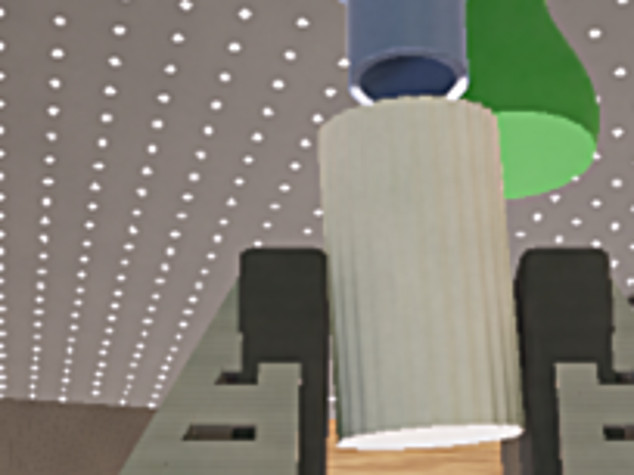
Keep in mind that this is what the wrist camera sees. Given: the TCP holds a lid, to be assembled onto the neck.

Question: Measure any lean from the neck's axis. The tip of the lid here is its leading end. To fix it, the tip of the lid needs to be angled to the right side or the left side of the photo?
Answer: It needs to be angled to the right side.
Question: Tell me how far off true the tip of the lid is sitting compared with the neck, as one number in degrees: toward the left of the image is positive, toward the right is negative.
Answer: 3°
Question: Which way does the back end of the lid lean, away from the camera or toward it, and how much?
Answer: Away from the camera, 10 degrees.
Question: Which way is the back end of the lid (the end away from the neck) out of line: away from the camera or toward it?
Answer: Away from the camera
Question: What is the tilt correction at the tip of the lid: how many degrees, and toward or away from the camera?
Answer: 10° away from the camera
